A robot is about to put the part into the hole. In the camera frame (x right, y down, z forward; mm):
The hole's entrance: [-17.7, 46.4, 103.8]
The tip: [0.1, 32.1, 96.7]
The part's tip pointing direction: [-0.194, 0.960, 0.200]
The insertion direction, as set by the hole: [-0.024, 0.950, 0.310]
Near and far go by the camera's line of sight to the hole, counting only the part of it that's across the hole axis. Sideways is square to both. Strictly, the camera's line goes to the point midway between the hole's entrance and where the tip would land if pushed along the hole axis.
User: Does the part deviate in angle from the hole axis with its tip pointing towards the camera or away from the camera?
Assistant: towards
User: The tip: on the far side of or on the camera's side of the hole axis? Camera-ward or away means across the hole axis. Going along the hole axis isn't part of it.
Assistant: camera's side
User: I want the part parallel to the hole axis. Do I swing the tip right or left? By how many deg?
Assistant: right, 10 degrees
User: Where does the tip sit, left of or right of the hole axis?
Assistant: right
